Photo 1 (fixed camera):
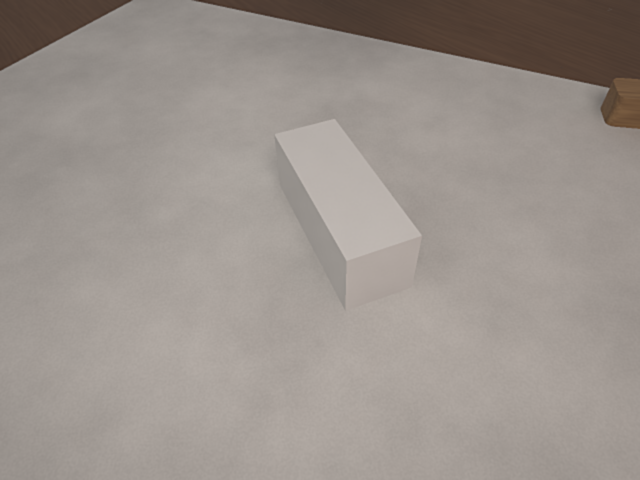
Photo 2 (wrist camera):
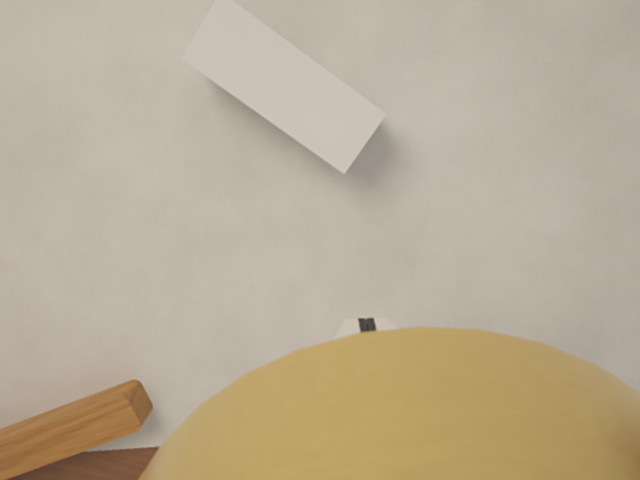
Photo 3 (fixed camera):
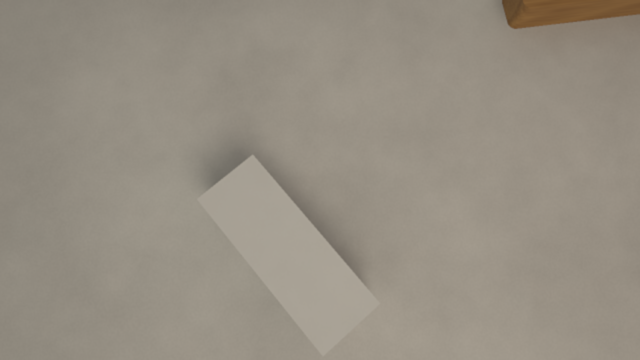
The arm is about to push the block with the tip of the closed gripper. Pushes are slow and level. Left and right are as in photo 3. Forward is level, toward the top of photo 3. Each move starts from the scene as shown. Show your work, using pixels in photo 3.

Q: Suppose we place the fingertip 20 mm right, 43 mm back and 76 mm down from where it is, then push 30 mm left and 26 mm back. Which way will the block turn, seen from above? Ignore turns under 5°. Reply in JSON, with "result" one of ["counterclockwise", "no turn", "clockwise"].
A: Center of mass: [288, 251]
Path: [315, 170] to [248, 225]
Looking along the push, its line passes 22 mm right of the center of mass.
Pushing on the right turns it counterclockwise.
Answer: {"result": "counterclockwise"}

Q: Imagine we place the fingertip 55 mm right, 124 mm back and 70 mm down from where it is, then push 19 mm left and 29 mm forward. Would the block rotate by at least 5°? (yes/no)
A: Center of mass: [288, 251]
Path: [400, 358] to [352, 284]
Looking along the push, its line passes 16 mm right of the center of mass.
Pushing on the right turns it counterclockwise.
Answer: yes

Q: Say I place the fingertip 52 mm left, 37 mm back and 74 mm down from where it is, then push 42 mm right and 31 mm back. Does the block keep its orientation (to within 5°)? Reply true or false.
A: Center of mass: [288, 251]
Path: [160, 156] to [248, 222]
The line of the push goes through the center of mass.
That leaves almost no lever to turn it.
Answer: true
